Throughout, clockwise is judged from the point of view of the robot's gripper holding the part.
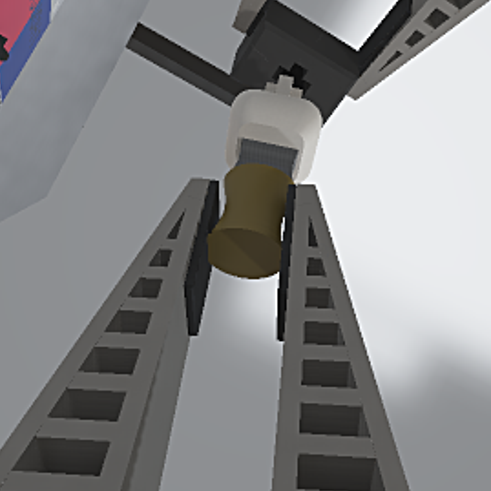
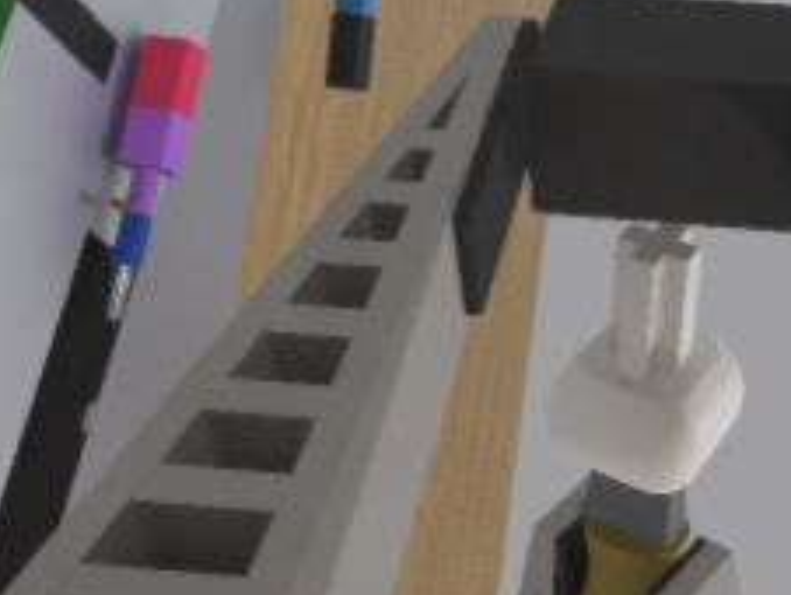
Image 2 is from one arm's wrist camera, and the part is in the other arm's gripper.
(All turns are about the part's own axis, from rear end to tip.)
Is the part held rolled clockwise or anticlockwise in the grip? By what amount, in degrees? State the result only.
8 degrees clockwise
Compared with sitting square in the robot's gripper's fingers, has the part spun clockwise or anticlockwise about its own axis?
Clockwise
